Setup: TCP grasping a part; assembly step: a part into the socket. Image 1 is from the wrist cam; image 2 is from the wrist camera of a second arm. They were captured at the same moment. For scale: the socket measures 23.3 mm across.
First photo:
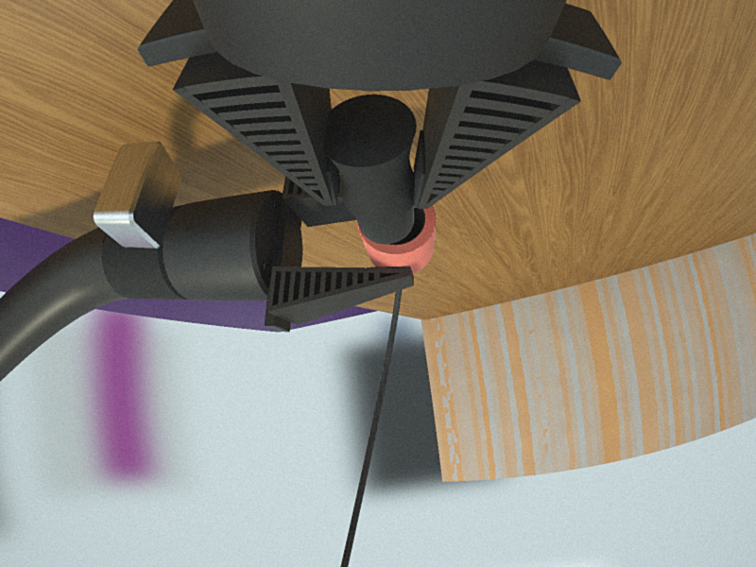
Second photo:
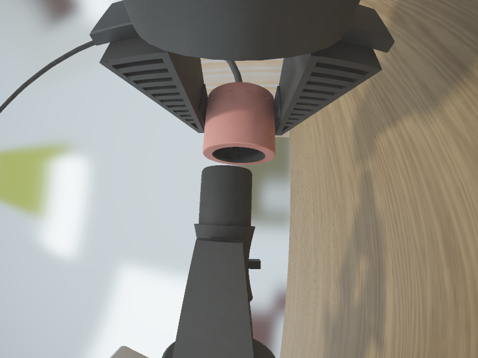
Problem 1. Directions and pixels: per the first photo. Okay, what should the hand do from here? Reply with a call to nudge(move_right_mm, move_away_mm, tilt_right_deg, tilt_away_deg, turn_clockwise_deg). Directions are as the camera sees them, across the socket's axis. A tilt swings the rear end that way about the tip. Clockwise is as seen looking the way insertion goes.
nudge(4.2, 4.2, 0, 0, 0)
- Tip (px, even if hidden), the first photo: (386, 219)
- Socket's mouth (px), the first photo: (396, 218)
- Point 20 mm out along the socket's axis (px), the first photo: (392, 194)
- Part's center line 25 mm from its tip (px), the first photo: (379, 187)
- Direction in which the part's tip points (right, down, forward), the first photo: [0.11, 0.29, 0.95]
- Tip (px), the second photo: (227, 171)
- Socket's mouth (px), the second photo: (238, 155)
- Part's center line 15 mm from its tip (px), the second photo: (225, 204)
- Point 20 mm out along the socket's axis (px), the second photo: (237, 198)
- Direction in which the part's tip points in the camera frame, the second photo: [0.03, -0.98, 0.21]
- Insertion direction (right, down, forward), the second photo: [0.03, -0.98, 0.21]
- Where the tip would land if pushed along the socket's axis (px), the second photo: (228, 153)
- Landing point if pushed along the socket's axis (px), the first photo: (388, 228)
